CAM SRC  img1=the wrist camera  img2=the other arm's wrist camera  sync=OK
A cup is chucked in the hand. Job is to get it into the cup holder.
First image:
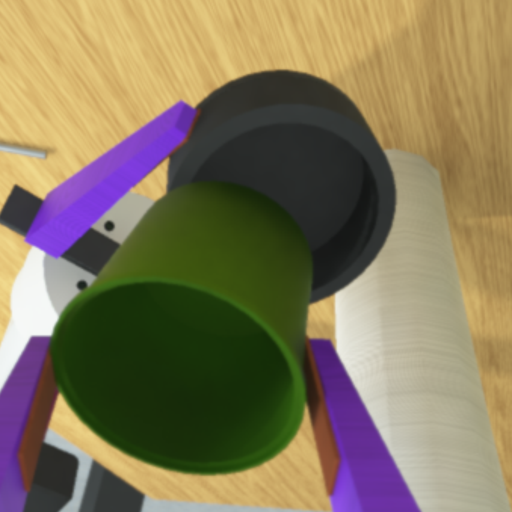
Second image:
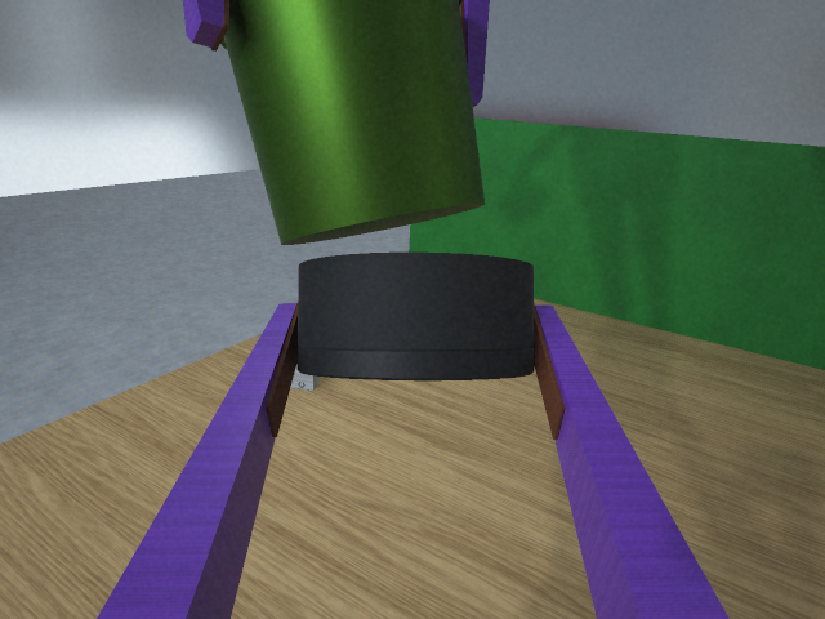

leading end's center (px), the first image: [220, 265]
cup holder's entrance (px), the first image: [279, 219]
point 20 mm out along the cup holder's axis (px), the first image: [287, 257]
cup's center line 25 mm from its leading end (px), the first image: [199, 318]
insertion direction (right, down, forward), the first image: [0.02, -0.64, 0.76]
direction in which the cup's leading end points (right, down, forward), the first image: [0.27, -0.63, 0.73]
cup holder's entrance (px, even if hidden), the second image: [416, 269]
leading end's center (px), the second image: [383, 225]
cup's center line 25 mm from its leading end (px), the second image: [363, 122]
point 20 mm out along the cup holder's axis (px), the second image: [416, 197]
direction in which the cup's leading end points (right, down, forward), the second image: [0.19, 0.98, 0.11]
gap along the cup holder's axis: 8.9 mm
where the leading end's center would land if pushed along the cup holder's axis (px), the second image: [383, 260]
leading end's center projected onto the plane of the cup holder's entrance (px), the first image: [219, 248]
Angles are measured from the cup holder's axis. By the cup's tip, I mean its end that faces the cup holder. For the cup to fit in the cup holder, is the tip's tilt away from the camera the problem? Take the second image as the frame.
Yes
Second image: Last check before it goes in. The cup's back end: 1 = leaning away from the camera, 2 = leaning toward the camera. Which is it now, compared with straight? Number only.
2
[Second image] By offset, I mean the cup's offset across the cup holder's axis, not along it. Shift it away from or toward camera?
Away
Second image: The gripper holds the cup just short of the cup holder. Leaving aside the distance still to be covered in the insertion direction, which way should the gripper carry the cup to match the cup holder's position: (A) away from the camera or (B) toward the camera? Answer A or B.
A
